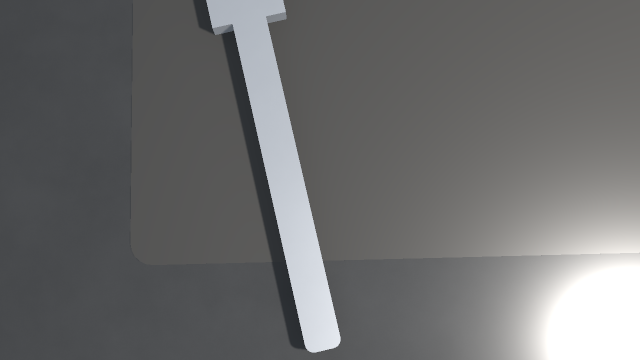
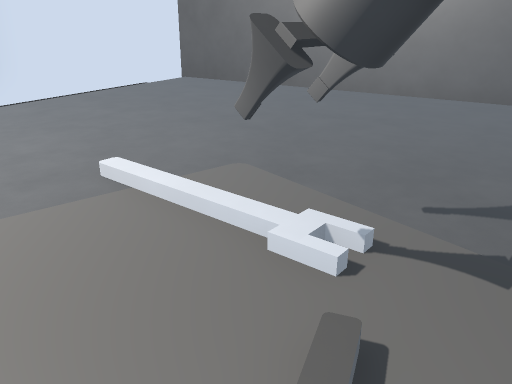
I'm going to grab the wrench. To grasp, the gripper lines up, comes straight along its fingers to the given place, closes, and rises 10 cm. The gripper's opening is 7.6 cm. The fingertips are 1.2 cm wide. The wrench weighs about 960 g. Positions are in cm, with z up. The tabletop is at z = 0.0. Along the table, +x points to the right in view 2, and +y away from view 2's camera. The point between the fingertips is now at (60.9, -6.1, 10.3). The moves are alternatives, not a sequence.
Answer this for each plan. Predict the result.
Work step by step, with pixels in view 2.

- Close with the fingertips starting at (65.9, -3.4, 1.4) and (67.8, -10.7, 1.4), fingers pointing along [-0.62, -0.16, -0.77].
Open fingertips: (337, 207) and (385, 252)
Their height above the table: 1.4 cm
Way in: clear.
The fingers overlap it by 0.6 cm from their tips.
They meet a corner or a slope.
That's too steep for friction to hold.
Answer: It slips out of the fingers as they lift.

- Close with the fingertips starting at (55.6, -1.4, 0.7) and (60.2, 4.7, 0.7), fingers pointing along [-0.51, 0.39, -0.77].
Open fingertips: (213, 205) and (265, 181)
Their height above the table: 0.7 cm
Way in: a finger hits the wrench at (225, 201).
Answer: A finger hits the wrench on the way in.

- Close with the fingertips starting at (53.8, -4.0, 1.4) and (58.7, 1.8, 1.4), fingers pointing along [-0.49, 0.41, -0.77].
Open fingertips: (188, 210) and (250, 185)
Their height above the table: 1.4 cm
Way in: clear.
The fingers overlap it by 0.6 cm from their tips.
Width at the pads: 2.4 cm
Once gripped, the pads press on it head-on.
Weight: about 960 g
Center of mass: (215, 202)
The pads can hold that.
Answer: It's held firmly, and lifts cleanly.
